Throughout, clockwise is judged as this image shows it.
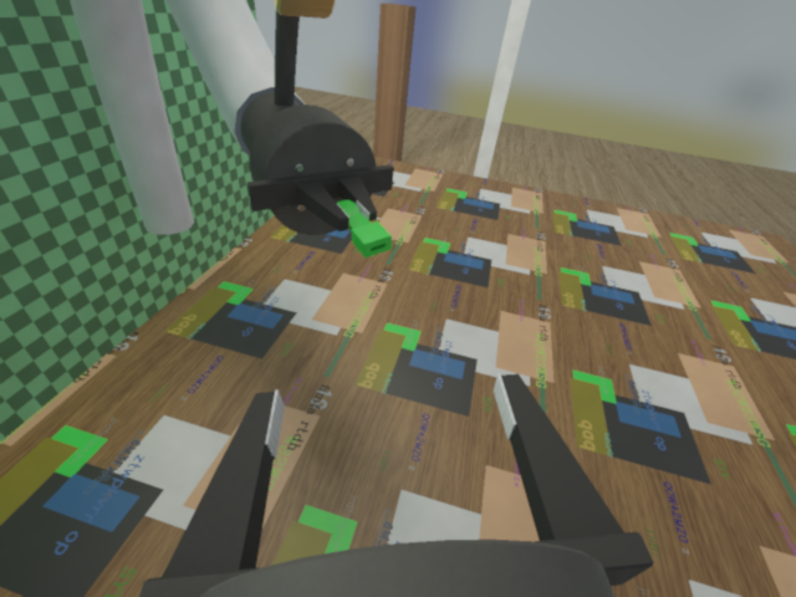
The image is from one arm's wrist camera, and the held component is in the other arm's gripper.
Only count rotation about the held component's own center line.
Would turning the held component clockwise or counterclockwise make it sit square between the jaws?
Clockwise
